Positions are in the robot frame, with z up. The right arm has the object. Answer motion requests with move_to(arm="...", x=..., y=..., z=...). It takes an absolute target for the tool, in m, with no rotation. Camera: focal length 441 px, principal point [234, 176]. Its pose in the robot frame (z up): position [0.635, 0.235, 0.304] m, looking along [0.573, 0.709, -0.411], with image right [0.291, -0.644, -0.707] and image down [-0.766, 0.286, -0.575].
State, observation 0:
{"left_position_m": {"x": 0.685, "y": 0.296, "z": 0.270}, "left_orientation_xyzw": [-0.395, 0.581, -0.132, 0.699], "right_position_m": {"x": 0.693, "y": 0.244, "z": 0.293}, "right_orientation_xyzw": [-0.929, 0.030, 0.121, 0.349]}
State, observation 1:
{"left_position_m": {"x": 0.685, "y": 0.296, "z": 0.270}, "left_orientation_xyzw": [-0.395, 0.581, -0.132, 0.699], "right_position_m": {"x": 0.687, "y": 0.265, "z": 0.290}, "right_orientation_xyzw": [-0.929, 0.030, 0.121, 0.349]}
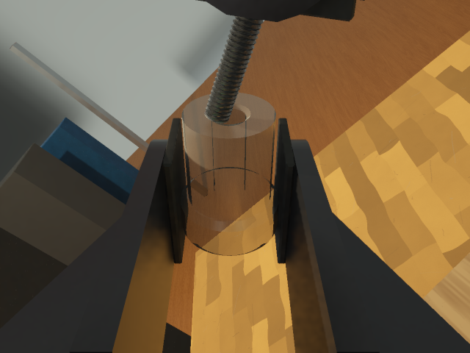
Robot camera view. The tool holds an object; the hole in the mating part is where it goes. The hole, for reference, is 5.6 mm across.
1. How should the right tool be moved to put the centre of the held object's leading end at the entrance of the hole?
move_to(arm="right", x=0.690, y=0.265, z=0.288)
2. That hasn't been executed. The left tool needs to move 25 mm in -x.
move_to(arm="left", x=0.660, y=0.296, z=0.270)
